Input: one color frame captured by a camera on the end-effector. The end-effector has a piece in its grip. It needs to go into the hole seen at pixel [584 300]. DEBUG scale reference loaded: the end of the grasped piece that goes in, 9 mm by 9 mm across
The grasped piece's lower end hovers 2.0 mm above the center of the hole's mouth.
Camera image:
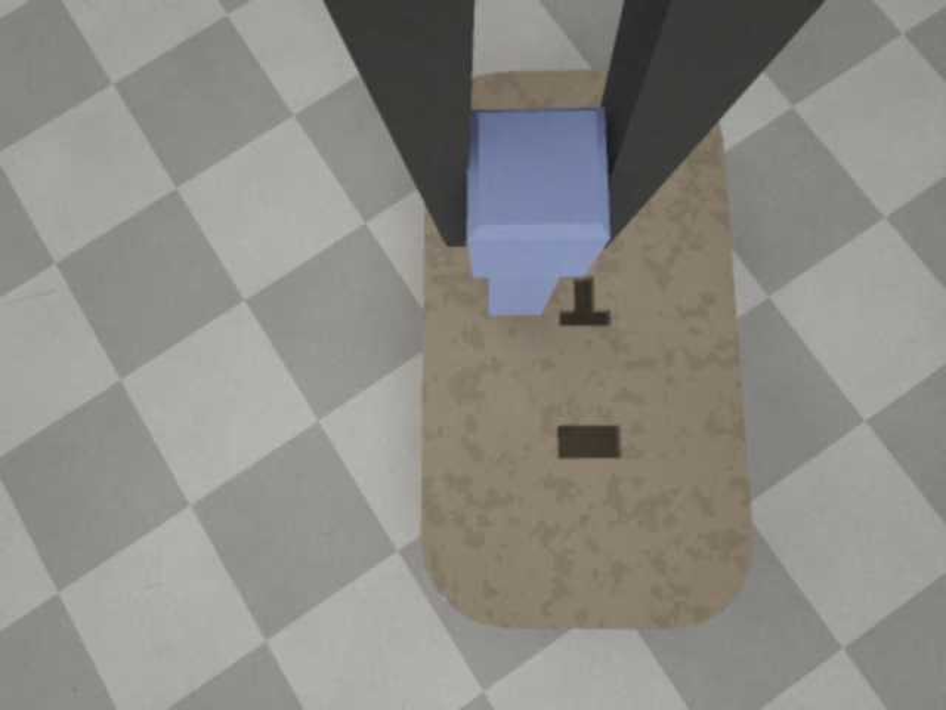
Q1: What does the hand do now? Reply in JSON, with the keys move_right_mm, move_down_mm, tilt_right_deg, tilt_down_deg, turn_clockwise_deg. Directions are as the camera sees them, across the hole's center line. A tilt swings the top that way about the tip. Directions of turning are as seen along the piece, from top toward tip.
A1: {"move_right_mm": 12.8, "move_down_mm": 1.4, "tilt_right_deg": 0, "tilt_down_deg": 0, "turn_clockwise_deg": 0}
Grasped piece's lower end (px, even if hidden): (514, 291)
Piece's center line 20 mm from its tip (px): (521, 256)
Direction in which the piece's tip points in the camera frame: [0.03, 0.14, 0.99]
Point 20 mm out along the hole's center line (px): (610, 269)
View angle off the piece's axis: 14°
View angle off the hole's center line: 17°
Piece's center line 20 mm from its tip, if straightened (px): (521, 256)
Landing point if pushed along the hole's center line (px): (513, 293)
